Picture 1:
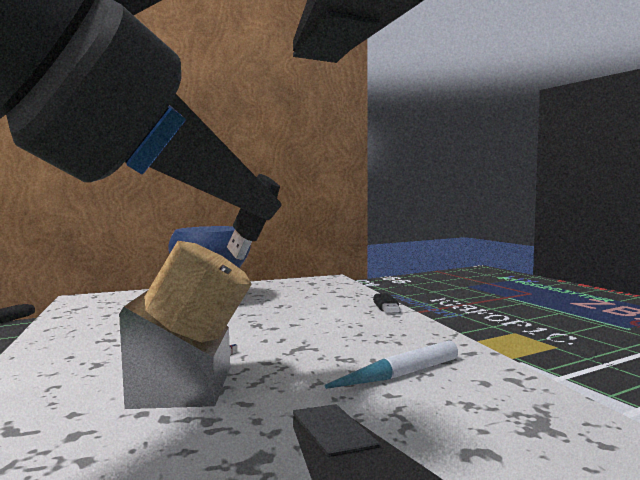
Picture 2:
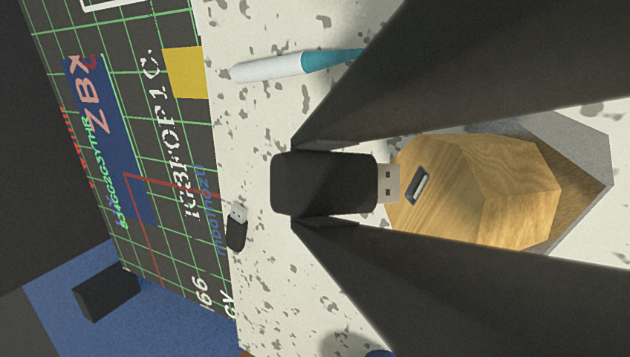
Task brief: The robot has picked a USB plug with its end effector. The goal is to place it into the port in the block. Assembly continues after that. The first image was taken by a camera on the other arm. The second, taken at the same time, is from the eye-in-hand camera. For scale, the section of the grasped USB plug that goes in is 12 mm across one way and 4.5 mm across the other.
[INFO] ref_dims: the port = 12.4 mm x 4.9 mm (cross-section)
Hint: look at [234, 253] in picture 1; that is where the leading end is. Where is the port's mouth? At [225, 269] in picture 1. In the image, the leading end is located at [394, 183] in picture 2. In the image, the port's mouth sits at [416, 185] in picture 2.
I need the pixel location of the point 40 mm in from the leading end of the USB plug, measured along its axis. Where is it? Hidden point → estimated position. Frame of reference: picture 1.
[267, 184]
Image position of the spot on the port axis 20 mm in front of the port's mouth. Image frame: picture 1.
[245, 236]
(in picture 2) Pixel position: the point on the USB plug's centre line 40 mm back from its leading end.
[286, 183]
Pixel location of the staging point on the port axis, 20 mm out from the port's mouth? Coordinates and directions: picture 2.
[366, 190]
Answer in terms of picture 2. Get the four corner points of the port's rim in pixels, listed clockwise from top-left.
[420, 166], [429, 175], [413, 204], [405, 195]
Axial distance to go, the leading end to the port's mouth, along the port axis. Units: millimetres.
10.1 mm
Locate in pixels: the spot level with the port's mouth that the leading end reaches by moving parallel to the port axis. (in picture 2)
[419, 181]
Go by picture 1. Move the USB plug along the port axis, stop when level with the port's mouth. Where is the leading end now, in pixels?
[224, 270]
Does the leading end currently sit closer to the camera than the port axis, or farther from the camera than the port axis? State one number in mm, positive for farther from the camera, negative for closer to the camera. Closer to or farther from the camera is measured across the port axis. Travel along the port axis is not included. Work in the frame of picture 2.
-1.5
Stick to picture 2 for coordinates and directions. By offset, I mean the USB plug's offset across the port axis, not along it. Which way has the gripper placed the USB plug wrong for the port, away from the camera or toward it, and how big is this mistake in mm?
Toward the camera, 1.5 mm.
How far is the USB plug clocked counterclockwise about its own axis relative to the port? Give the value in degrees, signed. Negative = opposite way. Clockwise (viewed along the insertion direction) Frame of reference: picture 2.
40
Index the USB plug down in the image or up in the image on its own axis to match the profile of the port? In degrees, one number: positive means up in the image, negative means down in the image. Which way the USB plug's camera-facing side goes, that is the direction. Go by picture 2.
-40
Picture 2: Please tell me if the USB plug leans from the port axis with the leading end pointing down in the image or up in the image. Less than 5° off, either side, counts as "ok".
ok
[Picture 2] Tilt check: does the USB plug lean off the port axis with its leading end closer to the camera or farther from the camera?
farther
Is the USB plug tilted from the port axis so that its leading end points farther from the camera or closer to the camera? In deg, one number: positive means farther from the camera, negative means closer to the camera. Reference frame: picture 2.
10
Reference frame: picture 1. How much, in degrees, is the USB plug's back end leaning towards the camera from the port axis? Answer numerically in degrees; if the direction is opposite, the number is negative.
9
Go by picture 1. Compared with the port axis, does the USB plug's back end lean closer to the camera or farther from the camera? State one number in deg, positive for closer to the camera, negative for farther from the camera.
9
